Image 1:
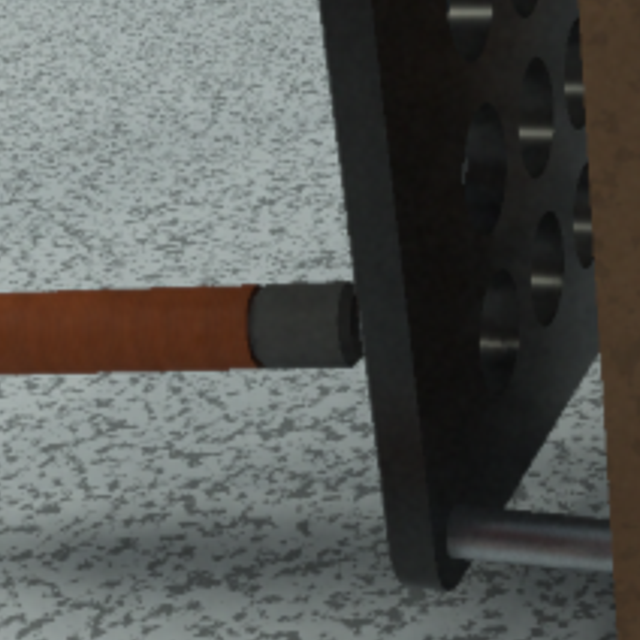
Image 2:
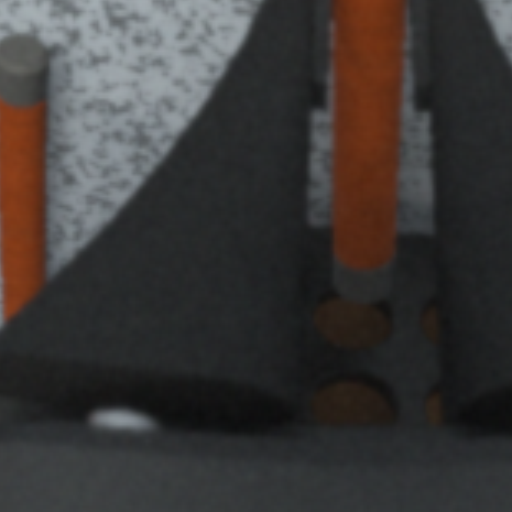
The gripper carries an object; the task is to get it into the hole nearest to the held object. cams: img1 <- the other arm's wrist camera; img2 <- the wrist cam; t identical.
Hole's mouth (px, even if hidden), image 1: [456, 329]
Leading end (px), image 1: [360, 324]
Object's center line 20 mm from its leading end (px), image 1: [174, 329]
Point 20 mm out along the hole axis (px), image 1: [273, 319]
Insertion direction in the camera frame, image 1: [0.96, 0.06, -0.28]
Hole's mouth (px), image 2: [353, 315]
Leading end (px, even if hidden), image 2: [363, 284]
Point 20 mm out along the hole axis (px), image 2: [372, 251]
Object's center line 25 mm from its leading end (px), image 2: [365, 189]
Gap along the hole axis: 10.4 mm
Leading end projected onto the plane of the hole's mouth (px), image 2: [353, 315]
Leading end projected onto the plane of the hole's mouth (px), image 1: [456, 329]
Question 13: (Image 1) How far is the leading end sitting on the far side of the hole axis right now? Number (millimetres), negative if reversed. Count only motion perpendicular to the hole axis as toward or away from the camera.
0.0
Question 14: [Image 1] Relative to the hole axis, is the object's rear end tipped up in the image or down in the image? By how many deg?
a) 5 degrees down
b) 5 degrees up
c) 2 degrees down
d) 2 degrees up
a
